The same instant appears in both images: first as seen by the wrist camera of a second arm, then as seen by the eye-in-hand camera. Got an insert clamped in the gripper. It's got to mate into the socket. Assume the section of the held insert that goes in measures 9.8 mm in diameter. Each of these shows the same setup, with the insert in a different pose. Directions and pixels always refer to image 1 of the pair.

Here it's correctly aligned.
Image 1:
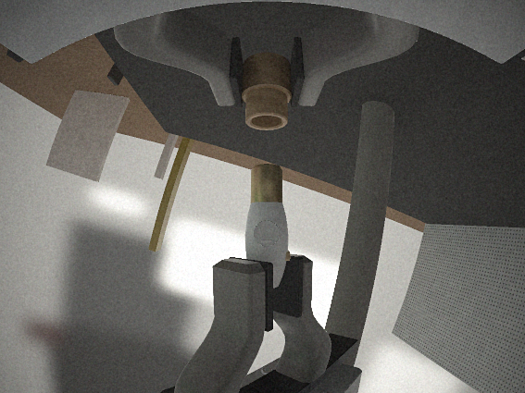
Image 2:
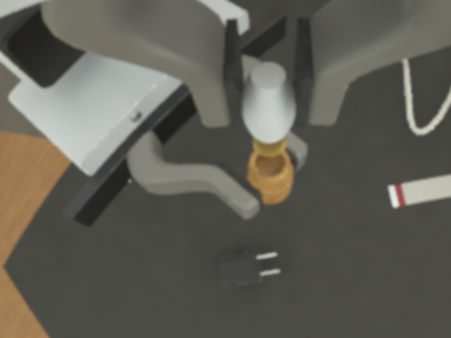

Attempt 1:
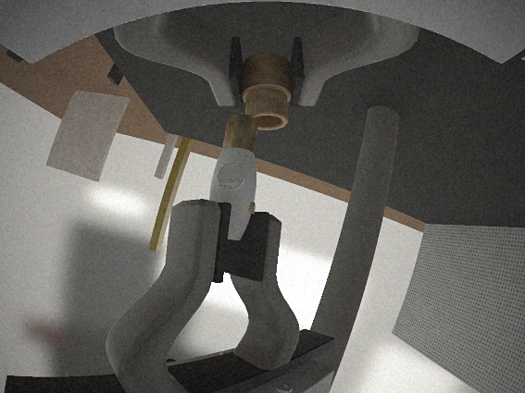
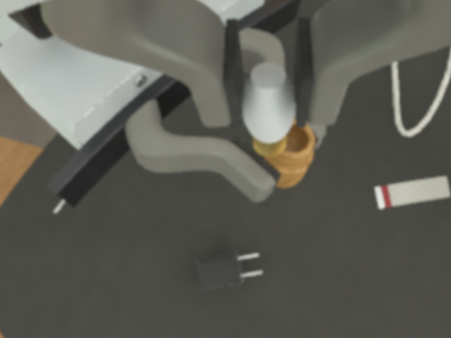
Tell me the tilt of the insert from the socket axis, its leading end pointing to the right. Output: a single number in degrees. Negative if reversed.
6.4
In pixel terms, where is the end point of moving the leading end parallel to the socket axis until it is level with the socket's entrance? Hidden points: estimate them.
(243, 118)

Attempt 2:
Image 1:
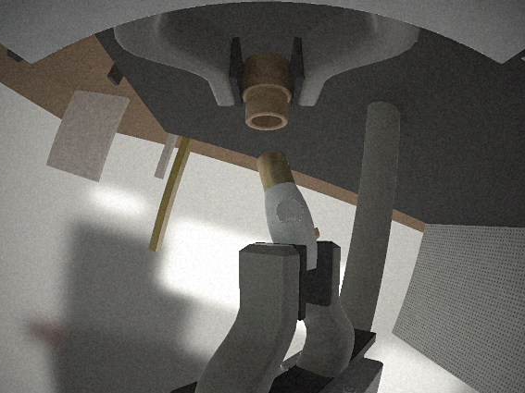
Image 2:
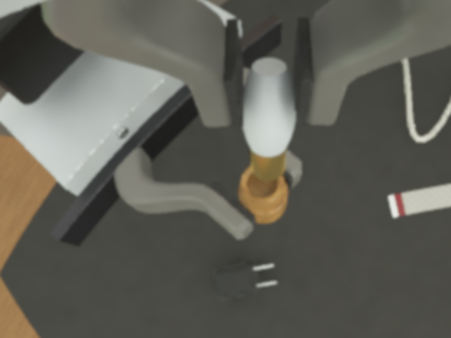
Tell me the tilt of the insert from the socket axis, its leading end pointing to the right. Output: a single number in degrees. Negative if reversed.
-14.7
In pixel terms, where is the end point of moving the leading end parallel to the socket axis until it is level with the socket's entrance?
(270, 124)

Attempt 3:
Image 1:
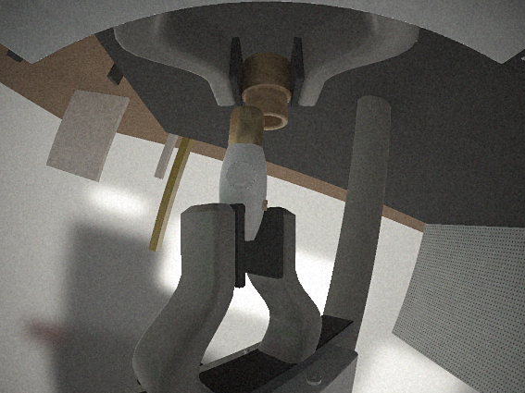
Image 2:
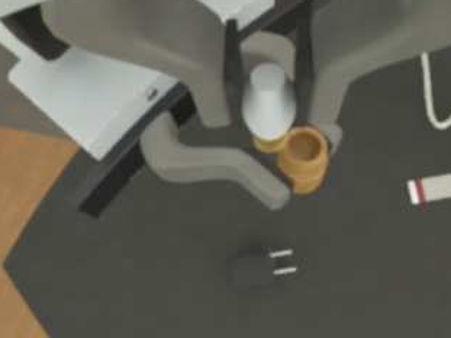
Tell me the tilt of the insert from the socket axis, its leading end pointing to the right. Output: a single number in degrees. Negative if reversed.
2.6
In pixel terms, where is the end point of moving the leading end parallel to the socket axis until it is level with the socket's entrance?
(247, 110)

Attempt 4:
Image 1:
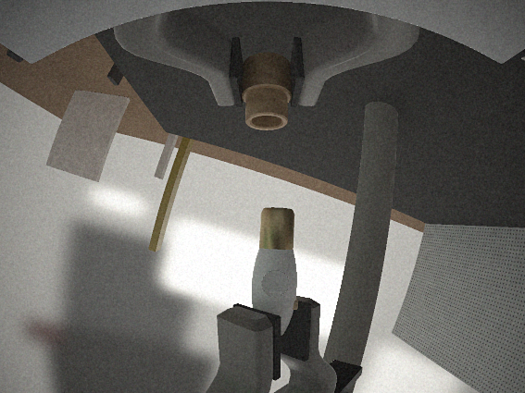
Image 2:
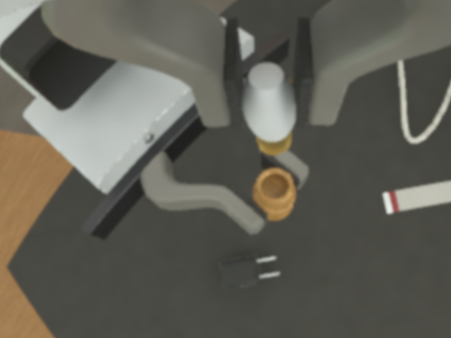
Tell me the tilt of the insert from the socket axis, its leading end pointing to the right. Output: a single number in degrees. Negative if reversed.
2.7
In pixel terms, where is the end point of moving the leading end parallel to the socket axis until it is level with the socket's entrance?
(277, 117)
